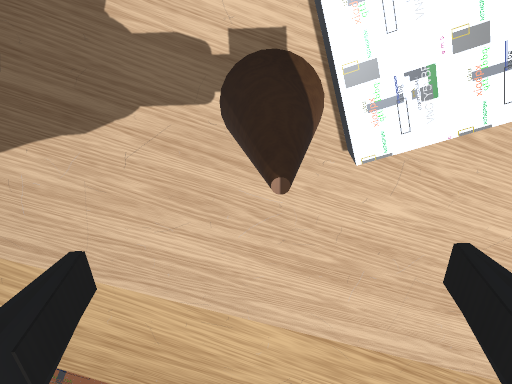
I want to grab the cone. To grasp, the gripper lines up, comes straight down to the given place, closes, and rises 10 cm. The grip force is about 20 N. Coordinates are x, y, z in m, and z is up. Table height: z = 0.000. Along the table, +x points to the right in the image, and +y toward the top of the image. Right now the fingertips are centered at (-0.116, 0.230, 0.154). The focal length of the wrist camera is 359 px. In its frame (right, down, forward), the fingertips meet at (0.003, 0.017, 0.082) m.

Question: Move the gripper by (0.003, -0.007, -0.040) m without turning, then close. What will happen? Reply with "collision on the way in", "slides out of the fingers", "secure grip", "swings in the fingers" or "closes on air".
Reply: closes on air
